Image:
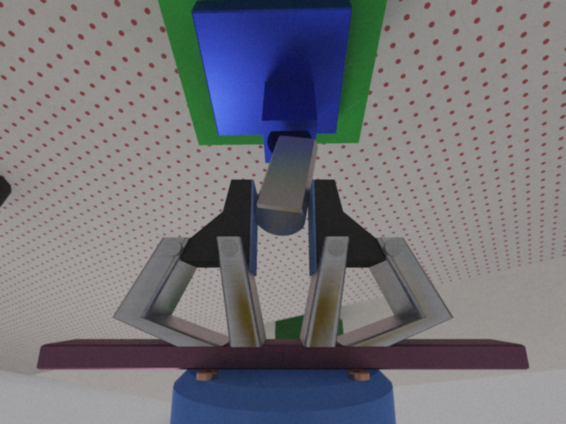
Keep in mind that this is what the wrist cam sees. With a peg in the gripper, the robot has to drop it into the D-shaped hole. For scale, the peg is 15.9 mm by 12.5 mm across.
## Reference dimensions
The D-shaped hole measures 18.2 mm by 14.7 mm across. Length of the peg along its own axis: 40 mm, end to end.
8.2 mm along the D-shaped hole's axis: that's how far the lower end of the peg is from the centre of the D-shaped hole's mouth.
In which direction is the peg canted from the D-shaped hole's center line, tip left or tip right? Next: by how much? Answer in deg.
9° right

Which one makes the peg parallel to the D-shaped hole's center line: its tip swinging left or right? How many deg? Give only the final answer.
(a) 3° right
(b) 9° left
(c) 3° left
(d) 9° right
b
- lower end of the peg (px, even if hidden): (297, 146)
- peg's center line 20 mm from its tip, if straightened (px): (298, 183)

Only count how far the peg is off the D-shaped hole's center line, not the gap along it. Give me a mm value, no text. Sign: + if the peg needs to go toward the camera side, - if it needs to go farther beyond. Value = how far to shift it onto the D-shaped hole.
-4.6
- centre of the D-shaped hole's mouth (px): (289, 142)
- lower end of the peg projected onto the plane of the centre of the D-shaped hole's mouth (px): (296, 133)

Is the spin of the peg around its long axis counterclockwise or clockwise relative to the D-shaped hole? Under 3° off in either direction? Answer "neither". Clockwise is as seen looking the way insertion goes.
neither

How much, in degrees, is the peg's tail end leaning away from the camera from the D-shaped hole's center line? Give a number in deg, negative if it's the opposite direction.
-7
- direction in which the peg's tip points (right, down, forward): [0.17, -0.68, 0.71]
